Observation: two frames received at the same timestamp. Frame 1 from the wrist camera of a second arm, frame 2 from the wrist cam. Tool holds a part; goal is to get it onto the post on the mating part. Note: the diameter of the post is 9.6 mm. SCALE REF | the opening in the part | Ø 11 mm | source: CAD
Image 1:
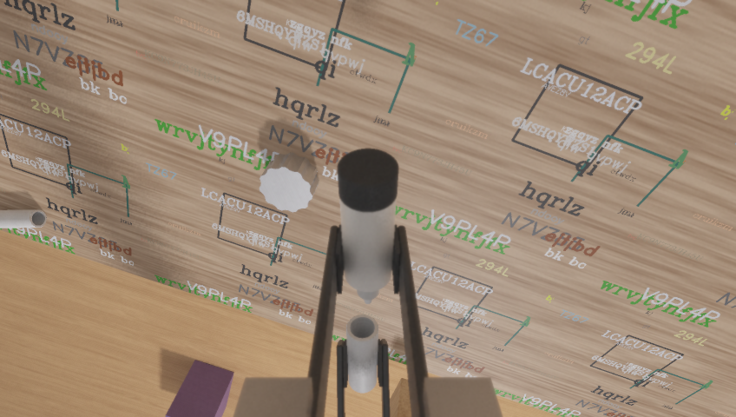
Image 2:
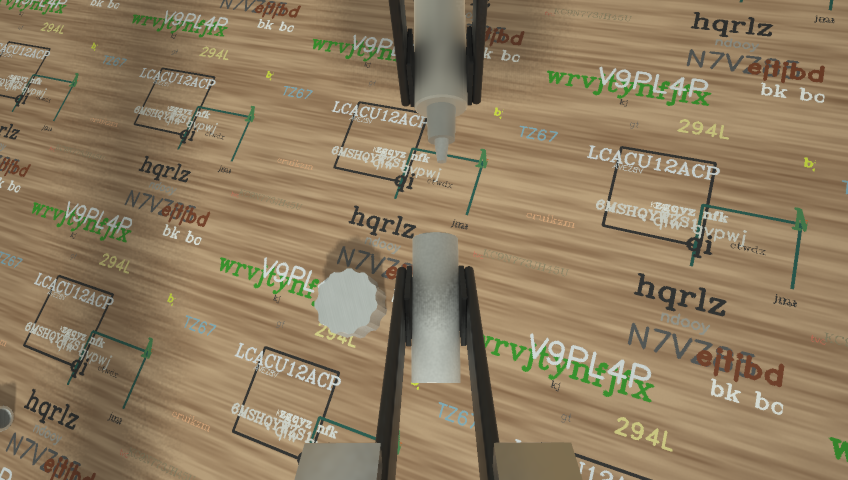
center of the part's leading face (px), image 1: (362, 327)
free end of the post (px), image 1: (368, 301)
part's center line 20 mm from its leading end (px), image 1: (362, 353)
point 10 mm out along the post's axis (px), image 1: (368, 314)
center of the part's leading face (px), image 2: (435, 238)
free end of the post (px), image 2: (441, 161)
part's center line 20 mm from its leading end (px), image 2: (435, 301)
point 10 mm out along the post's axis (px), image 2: (442, 192)
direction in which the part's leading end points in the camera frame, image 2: [0.00, -0.96, 0.28]
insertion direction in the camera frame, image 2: [-0.01, -0.98, 0.20]
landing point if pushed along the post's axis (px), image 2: (434, 164)
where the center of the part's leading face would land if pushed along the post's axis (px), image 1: (361, 295)

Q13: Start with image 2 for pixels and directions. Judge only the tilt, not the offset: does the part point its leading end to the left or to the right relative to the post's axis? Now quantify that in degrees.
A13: 0 degrees

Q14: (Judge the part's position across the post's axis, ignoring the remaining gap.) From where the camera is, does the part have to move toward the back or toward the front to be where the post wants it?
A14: front

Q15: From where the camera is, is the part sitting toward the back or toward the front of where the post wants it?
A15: back

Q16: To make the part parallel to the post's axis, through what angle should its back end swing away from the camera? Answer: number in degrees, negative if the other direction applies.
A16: 5

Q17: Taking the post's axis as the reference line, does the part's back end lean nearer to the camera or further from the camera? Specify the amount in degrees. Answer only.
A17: 5 degrees nearer
